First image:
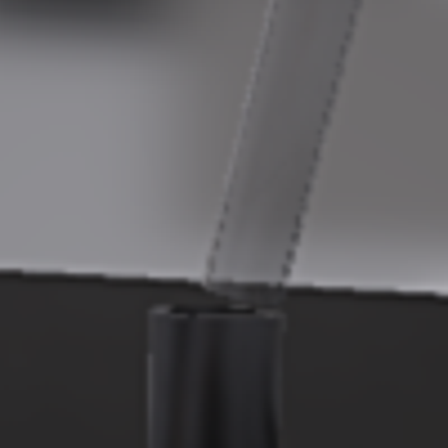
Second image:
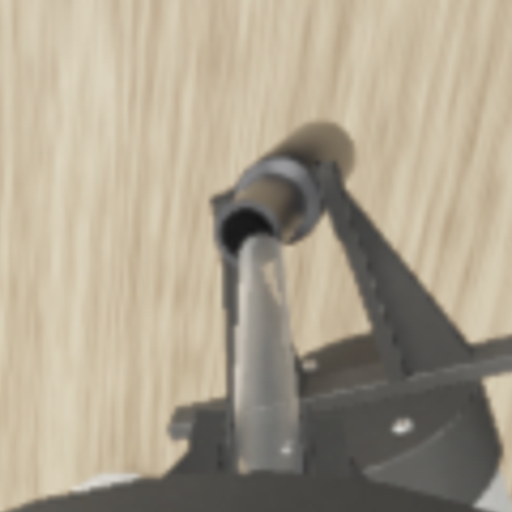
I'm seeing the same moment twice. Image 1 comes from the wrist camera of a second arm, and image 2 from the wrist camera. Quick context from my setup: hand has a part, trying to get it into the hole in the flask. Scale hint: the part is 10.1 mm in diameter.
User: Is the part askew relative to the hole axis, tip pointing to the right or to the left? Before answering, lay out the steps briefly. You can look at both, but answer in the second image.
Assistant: Tip at (262, 254)
50 mm back along its center line: (264, 337)
If it were straight, that would be at (203, 329)
The difference has a component of 59.8 px to the right
At about 5.24 px/mm, that's 59.8 / 5.24 = 11.4 mm
Its back end leans asin(11.4 / 50) = 13° that way, so its tip points to the left
=> Left
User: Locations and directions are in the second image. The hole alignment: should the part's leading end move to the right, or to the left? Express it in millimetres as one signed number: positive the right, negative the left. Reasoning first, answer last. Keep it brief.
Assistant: Tip at (262, 254), hole at (247, 234)
Gap along the axis ≈ 2.7 mm
Pushed straight in, it lands at (265, 251)
Its miss has a component of 18.0 px to the right
Scale that way ≈ 4.09 px/mm
Offset = 18.0 / 4.09 = 4.4 mm
=> -4.4
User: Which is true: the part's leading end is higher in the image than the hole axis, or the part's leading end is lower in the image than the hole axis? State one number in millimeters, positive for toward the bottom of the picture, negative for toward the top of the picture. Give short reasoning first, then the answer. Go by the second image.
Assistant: Tip at (262, 254), hole at (247, 234)
Gap along the axis ≈ 2.7 mm
Pushed straight in, it lands at (265, 251)
Its miss has a component of 16.1 px toward the bottom of the picture
Scale that way ≈ 4.01 px/mm
Offset = 16.1 / 4.01 = 4.0 mm
=> 4.0
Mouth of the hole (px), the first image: (217, 311)
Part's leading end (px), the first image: (241, 294)
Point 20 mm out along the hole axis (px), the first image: (222, 151)
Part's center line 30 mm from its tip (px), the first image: (306, 41)
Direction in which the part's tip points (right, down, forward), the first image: [-0.24, 0.93, 0.27]
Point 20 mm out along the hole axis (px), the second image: (225, 258)
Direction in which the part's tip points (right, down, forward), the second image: [-0.03, -0.36, 0.93]
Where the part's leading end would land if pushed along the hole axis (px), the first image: (240, 316)
